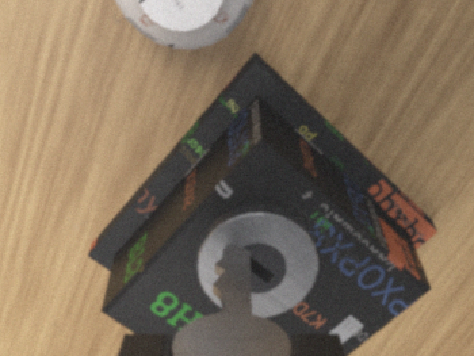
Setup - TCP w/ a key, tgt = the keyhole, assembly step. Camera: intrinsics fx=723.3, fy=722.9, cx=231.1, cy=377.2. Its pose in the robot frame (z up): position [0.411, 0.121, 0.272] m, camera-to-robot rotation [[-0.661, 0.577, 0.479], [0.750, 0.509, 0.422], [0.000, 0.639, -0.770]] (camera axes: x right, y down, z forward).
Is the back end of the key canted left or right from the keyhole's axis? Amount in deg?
0°
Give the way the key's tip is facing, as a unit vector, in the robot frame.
[0.00, 0.00, -1.00]
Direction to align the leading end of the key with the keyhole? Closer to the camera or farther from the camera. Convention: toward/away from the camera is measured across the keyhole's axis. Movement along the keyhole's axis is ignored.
Farther
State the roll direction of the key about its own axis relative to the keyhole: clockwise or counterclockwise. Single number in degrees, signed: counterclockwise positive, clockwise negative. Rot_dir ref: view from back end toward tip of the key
41
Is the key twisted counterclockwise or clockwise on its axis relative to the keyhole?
Counterclockwise
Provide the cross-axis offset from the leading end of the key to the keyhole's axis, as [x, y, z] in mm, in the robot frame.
[0.3, 9.1, 0.0]
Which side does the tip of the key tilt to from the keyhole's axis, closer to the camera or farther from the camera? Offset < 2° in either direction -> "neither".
neither
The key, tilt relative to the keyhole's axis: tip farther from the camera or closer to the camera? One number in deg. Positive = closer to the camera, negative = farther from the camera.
0
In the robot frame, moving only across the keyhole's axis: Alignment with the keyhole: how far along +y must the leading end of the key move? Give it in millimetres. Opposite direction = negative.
9.1
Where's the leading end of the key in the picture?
[231, 249]
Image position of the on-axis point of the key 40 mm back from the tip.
[231, 347]
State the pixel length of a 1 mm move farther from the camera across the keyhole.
3.4
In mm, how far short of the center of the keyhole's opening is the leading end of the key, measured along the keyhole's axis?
1.1 mm
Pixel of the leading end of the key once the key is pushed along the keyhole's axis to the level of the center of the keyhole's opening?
[231, 247]
